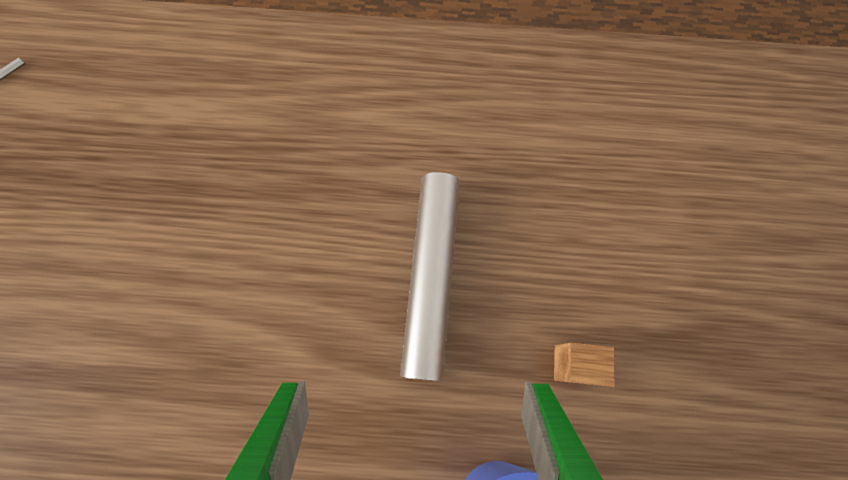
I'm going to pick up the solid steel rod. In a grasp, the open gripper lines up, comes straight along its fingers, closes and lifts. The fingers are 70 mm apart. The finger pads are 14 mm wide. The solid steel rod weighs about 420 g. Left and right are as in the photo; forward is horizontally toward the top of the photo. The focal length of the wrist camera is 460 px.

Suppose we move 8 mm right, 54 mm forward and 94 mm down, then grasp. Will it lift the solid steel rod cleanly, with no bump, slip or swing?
No.

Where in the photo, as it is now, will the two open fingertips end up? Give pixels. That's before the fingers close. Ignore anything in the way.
(367, 282) and (494, 283)
